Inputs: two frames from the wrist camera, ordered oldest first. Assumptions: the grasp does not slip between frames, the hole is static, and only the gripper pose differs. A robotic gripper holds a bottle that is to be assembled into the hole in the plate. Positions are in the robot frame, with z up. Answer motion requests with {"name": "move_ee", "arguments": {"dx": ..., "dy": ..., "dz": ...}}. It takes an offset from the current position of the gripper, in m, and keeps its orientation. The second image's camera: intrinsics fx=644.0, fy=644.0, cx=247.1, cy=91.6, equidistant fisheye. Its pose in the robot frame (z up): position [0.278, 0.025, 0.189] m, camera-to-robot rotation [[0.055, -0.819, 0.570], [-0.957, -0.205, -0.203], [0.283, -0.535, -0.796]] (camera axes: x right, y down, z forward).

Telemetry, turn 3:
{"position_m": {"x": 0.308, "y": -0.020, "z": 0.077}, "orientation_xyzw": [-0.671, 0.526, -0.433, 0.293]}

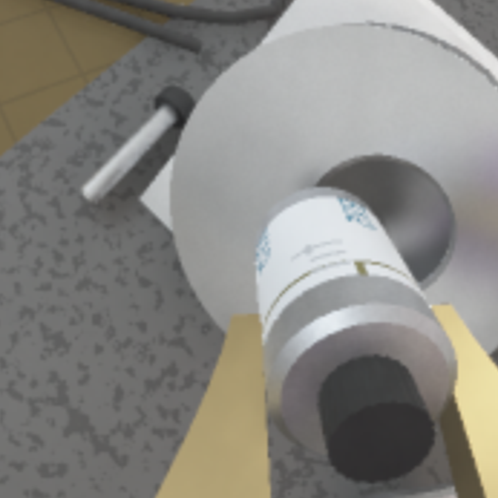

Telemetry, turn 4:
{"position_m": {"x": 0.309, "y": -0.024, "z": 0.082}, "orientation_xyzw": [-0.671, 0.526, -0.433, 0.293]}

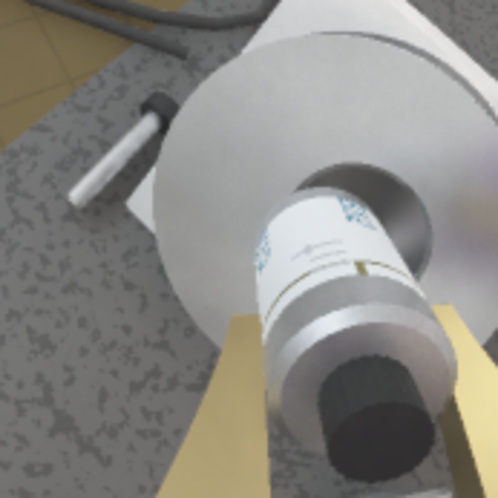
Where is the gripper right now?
{"x": 0.309, "y": -0.024, "z": 0.082}

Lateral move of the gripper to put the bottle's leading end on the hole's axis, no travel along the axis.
{"name": "move_ee", "arguments": {"dx": -0.001, "dy": -0.006, "dz": 0.004}}
